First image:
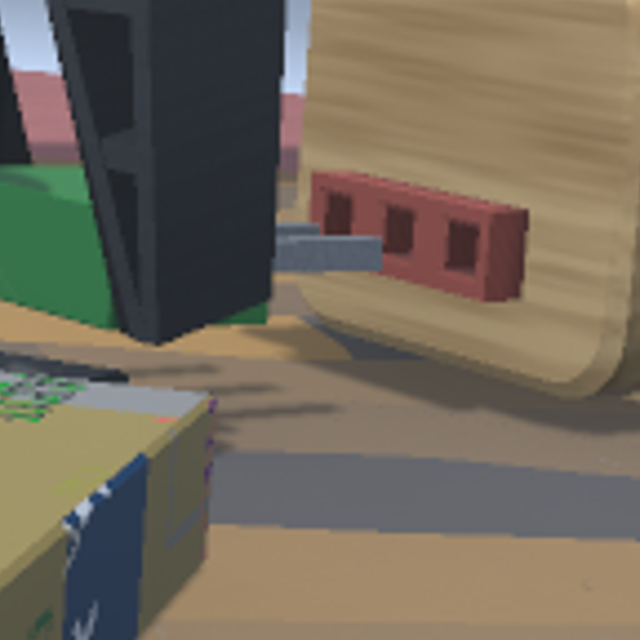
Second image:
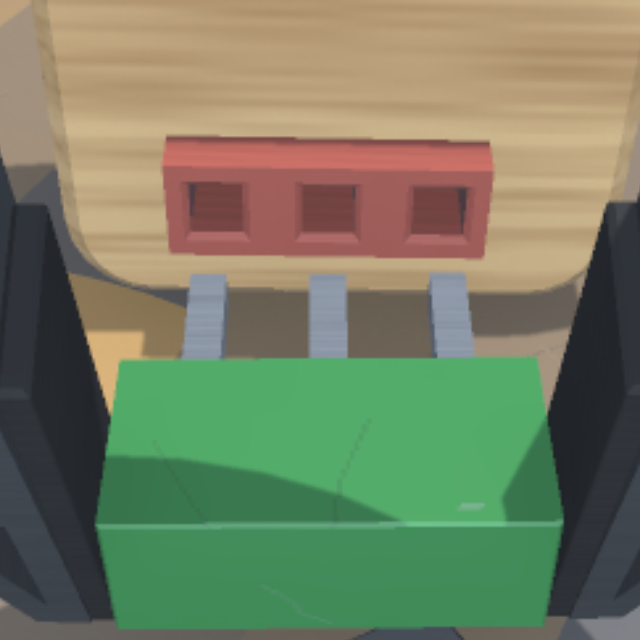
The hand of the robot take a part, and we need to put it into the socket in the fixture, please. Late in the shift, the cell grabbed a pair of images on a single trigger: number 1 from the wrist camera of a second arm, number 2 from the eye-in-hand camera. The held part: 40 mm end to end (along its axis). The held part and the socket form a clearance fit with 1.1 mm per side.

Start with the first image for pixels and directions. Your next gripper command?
It's lined up and straight, so slide it straight in.
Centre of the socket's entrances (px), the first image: (394,234)
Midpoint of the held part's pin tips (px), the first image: (309,238)
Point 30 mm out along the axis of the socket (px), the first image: (189,238)
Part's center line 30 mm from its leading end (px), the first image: (93,244)
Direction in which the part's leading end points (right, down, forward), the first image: [0.77, -0.06, 0.64]
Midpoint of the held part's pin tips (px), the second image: (328,288)
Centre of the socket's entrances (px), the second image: (327,214)
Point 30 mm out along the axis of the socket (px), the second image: (329,397)
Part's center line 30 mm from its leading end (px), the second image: (329,497)
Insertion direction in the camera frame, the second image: [-0.01, -0.77, 0.64]
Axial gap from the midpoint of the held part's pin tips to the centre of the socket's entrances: 12.7 mm
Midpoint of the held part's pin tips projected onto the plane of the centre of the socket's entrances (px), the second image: (327,216)
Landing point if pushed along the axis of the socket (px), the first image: (394,236)
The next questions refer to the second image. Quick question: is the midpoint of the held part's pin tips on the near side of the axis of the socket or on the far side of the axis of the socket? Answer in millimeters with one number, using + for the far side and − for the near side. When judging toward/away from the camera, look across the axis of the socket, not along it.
0.4
